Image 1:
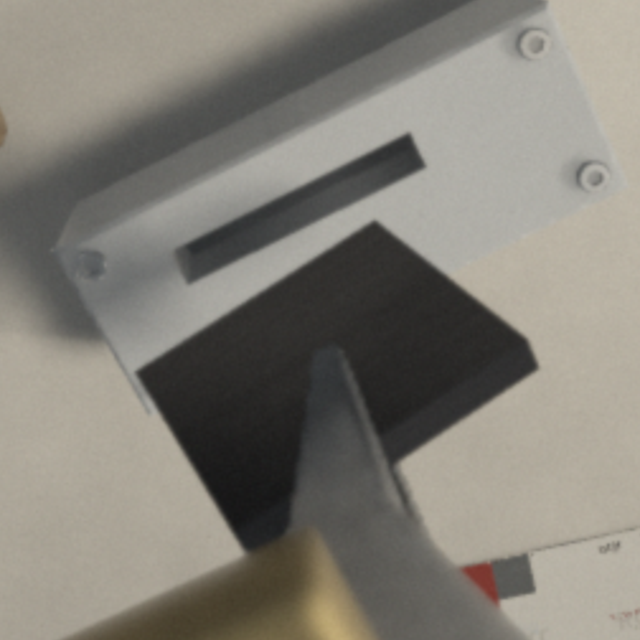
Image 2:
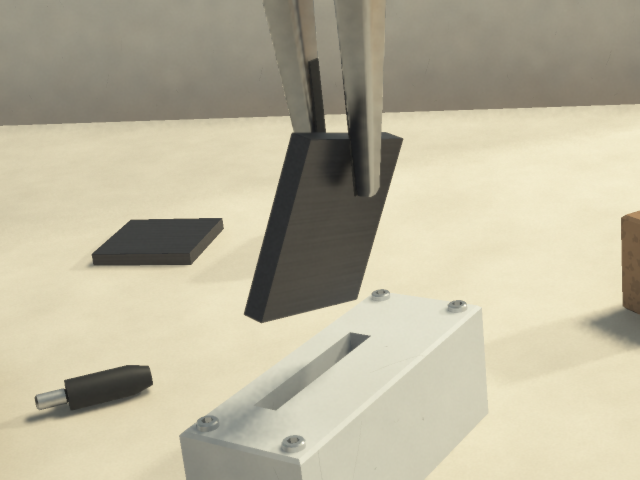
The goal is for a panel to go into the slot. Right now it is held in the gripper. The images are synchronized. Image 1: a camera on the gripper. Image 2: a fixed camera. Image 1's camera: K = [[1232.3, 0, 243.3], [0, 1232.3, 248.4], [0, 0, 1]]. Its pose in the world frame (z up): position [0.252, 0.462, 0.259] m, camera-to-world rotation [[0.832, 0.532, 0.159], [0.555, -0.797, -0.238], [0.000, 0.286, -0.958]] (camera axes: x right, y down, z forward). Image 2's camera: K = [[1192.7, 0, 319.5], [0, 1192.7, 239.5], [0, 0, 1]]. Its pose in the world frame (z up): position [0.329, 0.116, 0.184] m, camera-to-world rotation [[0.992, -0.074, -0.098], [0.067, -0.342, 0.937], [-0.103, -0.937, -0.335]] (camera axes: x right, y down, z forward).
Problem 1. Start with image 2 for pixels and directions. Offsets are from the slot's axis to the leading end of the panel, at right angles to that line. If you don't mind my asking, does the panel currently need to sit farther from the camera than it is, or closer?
farther

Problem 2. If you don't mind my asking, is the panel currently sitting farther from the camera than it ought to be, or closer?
closer

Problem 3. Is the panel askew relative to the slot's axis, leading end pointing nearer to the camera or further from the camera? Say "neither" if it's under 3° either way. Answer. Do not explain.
nearer
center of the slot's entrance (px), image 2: (315, 368)
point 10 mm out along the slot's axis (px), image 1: (298, 224)
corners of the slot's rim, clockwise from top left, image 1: (168, 251), (409, 131), (427, 167), (187, 285)
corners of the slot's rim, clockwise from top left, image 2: (253, 405), (349, 332), (371, 335), (275, 410)

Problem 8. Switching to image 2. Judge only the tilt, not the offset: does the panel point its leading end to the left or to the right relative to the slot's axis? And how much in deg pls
21.1° left

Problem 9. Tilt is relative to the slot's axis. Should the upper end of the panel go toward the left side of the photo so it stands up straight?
Yes
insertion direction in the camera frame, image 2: [0.10, 0.94, 0.33]
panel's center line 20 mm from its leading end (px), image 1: (309, 359)
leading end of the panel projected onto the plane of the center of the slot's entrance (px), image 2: (313, 388)
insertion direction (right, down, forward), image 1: [0.00, -0.29, 0.96]
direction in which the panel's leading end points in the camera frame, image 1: [-0.35, -0.37, 0.86]
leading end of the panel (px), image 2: (303, 307)
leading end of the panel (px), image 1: (262, 306)
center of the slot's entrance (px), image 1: (296, 210)
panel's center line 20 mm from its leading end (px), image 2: (323, 236)
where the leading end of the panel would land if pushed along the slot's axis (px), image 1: (260, 263)

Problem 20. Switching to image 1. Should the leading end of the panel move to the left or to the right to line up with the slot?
right

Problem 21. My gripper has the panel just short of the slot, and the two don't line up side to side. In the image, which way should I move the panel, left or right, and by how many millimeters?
Right, 7.6 mm
